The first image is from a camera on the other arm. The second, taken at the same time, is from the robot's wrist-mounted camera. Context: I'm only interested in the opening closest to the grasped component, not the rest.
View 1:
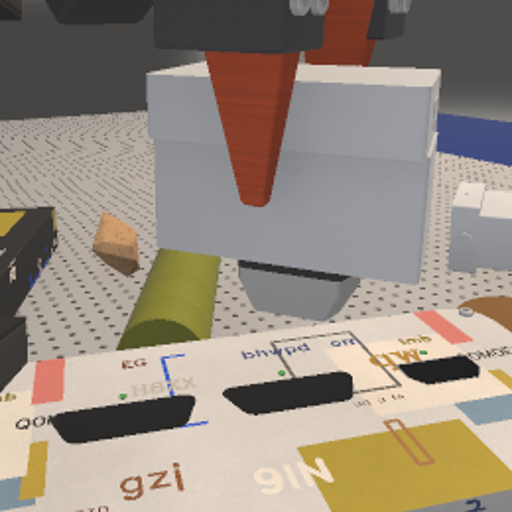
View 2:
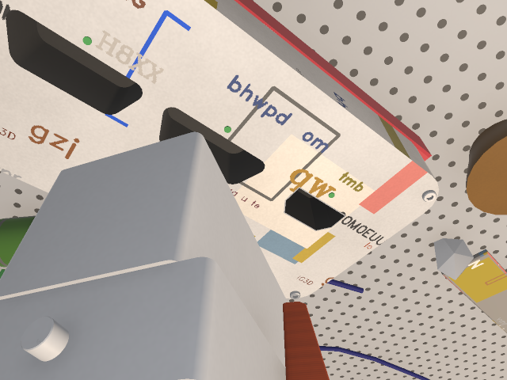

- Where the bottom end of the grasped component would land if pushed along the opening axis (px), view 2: [208, 150]
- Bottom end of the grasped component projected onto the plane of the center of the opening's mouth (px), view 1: [291, 392]
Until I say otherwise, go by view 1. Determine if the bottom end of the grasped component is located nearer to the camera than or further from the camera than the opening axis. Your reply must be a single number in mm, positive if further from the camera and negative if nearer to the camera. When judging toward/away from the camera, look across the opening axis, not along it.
0.2
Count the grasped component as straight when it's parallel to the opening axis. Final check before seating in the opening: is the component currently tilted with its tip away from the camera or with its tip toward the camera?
It is tilted with its tip 3° away from the camera.
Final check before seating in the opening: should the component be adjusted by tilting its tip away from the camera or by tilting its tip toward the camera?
It should be adjusted by tilting its tip 3° toward the camera.
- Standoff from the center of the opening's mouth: 21.9 mm
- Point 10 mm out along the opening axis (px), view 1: [293, 355]
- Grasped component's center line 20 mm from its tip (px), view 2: [194, 265]
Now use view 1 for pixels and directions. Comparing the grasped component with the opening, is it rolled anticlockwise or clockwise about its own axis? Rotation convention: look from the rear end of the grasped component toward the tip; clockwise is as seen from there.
Clockwise
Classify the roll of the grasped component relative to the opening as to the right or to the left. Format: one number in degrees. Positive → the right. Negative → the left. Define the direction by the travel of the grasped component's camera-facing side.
-34
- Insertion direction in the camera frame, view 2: [-0.02, -0.64, 0.77]
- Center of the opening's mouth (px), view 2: [209, 151]
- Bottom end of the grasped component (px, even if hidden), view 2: [203, 199]
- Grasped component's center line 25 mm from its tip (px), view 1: [295, 210]
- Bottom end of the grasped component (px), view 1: [292, 309]
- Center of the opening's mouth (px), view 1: [293, 393]
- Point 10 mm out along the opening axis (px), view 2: [206, 172]
